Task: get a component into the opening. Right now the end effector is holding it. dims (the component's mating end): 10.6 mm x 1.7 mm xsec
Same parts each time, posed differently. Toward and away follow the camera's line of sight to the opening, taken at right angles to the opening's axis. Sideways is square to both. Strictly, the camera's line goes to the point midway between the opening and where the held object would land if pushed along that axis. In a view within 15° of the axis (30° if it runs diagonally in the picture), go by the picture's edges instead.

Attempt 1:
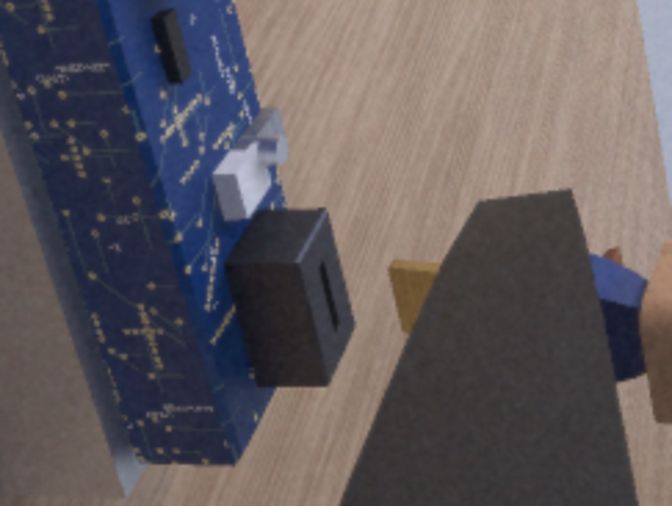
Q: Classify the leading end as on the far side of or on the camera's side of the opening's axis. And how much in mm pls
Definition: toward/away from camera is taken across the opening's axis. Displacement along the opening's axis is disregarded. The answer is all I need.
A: Far side, 0.1 mm
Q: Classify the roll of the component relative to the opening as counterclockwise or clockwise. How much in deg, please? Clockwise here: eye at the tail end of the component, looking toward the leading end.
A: Clockwise, 1 degree
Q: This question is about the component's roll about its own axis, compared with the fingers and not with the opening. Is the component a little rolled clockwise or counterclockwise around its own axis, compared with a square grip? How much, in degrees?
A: 0 degrees
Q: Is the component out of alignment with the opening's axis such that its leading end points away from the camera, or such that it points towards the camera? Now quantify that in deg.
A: Away, 8 degrees
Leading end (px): (397, 295)

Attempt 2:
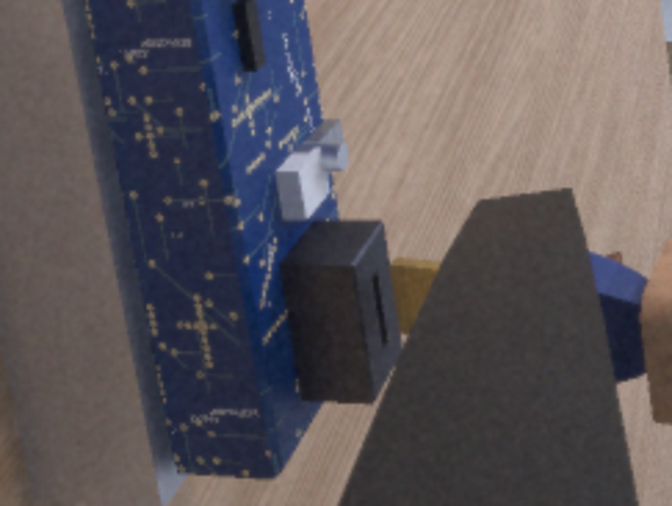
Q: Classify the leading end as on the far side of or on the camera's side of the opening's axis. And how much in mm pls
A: Camera's side, 1.3 mm
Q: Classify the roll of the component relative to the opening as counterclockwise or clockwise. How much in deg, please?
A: Counterclockwise, 2 degrees
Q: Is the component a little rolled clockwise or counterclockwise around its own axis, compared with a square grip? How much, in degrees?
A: Clockwise, 5 degrees
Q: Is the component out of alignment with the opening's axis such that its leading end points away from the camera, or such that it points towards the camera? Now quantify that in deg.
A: Away, 7 degrees
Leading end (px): (397, 295)

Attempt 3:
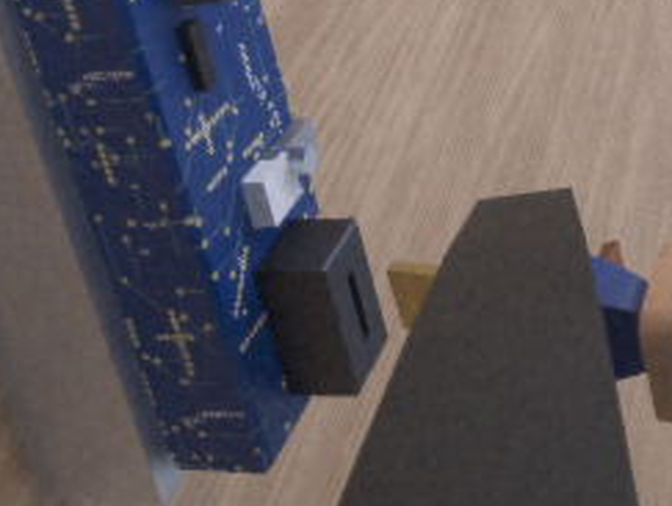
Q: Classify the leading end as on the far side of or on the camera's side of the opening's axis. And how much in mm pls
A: Camera's side, 1.8 mm
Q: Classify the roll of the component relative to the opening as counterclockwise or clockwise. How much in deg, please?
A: Counterclockwise, 6 degrees
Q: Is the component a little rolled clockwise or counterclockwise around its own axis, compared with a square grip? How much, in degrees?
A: Counterclockwise, 6 degrees
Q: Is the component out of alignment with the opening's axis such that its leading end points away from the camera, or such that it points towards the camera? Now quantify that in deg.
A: Away, 3 degrees
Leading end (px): (397, 295)

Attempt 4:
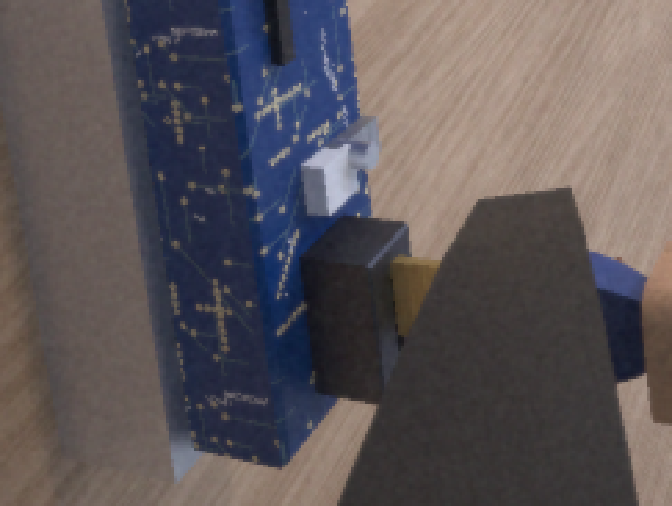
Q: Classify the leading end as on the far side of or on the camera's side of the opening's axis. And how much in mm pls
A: Camera's side, 1.7 mm
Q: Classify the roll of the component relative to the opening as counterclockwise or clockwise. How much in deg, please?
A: Clockwise, 2 degrees
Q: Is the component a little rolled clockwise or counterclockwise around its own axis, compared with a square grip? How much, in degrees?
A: Clockwise, 9 degrees
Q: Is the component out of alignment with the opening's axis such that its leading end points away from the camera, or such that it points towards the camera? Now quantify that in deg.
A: Away, 1 degree
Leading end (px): (397, 295)

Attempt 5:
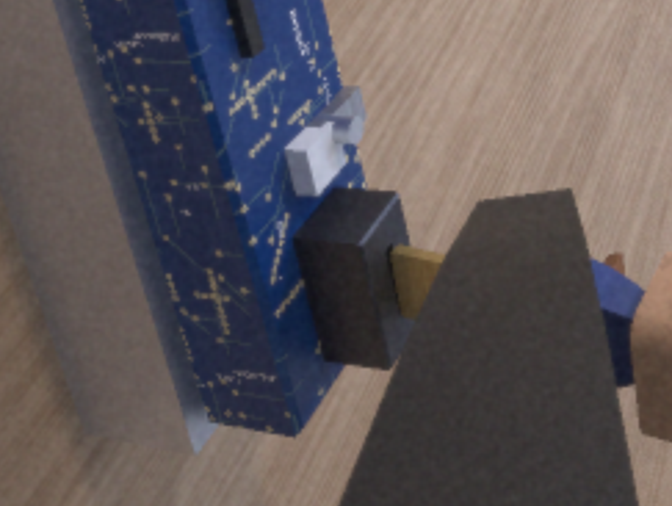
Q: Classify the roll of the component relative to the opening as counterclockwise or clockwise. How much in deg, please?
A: Clockwise, 1 degree
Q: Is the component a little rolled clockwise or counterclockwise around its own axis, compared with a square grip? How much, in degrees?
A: 0 degrees
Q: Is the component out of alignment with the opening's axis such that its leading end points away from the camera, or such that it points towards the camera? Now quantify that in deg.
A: Away, 2 degrees
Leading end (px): (399, 280)

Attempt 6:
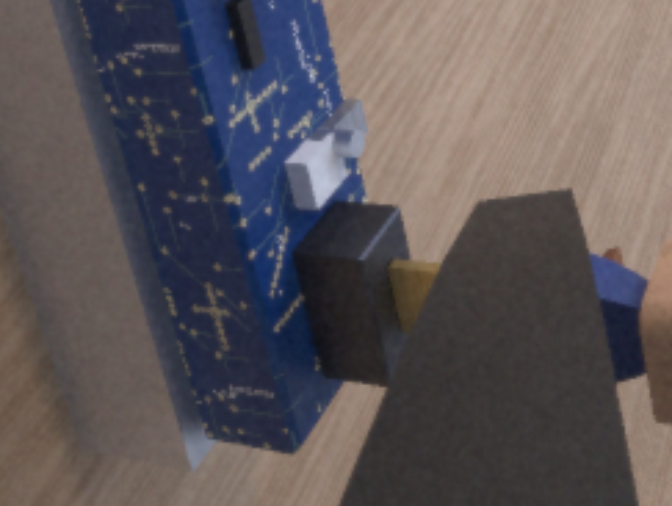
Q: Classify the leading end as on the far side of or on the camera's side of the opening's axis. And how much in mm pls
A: 0.0 mm
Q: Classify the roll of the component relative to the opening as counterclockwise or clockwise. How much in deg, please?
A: 0 degrees
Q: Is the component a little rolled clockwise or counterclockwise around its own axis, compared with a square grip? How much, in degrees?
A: 0 degrees
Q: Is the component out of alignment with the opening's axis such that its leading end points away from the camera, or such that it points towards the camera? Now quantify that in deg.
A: 0 degrees
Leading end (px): (397, 295)

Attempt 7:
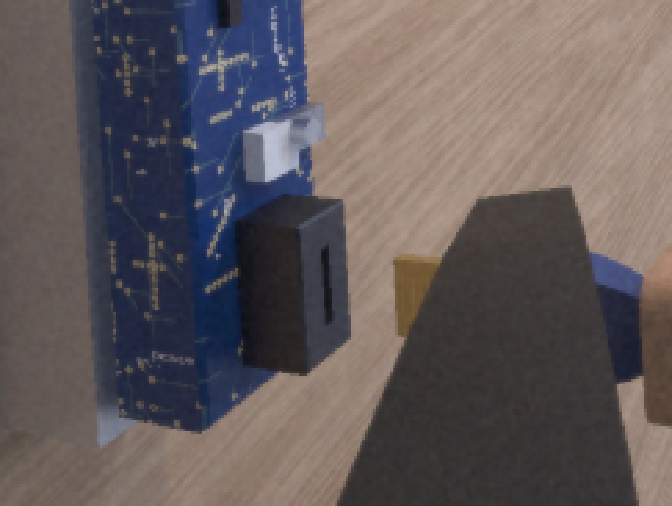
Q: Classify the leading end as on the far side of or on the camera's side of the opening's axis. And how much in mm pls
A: 0.0 mm
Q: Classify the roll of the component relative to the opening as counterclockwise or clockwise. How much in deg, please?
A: 0 degrees
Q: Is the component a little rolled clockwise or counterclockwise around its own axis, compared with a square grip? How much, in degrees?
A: Clockwise, 16 degrees
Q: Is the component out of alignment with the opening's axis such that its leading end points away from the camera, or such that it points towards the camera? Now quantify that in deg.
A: 0 degrees
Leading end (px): (398, 294)

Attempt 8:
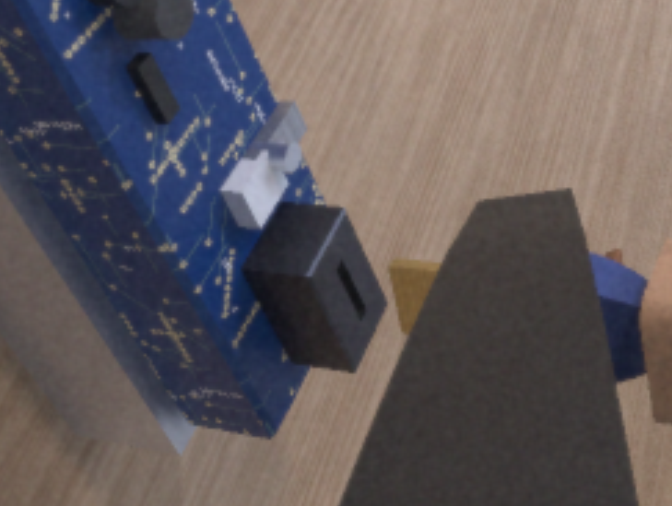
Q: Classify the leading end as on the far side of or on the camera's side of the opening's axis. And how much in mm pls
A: 0.0 mm
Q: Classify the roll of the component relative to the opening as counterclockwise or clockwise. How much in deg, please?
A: Clockwise, 16 degrees
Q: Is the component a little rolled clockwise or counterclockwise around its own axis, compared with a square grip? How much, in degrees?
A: Clockwise, 2 degrees
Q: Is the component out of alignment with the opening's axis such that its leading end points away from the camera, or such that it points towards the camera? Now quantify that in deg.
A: 0 degrees
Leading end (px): (397, 295)
